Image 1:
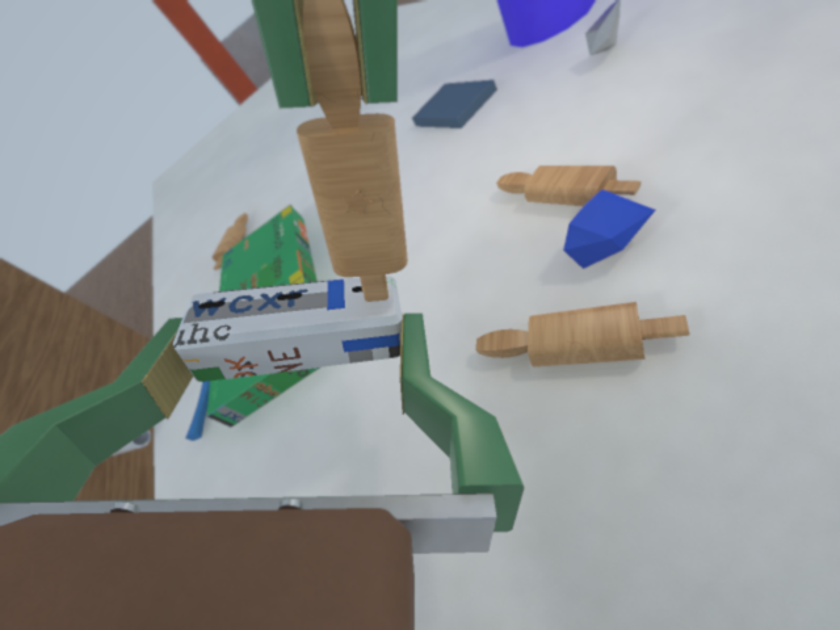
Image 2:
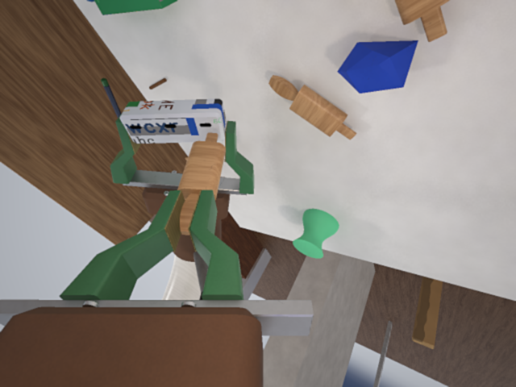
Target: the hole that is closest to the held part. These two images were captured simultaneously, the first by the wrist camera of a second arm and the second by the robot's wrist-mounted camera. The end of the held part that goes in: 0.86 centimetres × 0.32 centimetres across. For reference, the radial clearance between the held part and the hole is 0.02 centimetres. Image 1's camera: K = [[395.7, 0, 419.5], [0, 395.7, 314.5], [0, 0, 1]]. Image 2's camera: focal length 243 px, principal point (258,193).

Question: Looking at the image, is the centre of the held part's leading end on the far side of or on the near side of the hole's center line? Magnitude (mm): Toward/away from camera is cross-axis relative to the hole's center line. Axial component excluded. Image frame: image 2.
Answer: Far side, 5.6 mm

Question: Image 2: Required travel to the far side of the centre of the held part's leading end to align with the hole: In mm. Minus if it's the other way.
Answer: -5.6

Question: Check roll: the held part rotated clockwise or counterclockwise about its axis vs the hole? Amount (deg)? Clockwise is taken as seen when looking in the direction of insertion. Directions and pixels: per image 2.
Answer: Clockwise, 4.8 degrees

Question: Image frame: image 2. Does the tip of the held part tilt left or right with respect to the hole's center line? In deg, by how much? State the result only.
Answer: Right, 2.7 degrees

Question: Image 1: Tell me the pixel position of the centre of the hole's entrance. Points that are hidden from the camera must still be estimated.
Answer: (363,288)

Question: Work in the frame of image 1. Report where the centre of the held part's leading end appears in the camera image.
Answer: (376,298)

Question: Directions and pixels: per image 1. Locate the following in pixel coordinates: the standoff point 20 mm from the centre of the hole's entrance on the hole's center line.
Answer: (357,241)

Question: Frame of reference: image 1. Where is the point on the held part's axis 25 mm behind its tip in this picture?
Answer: (365,236)

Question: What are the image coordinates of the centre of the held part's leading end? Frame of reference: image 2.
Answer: (212,134)

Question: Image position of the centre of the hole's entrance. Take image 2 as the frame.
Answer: (205,125)

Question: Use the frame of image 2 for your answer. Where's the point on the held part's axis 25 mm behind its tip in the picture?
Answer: (206,158)

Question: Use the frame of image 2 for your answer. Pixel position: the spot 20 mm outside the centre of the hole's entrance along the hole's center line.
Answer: (201,143)

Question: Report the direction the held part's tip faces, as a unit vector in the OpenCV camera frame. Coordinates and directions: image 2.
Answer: [0.06, -0.80, 0.60]

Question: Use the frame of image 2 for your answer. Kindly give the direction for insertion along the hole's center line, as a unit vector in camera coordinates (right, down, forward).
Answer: [0.01, -0.80, 0.60]

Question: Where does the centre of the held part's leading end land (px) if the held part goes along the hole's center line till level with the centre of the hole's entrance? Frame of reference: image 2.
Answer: (213,133)

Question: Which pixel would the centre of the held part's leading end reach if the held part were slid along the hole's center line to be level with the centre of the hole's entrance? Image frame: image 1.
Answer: (377,301)
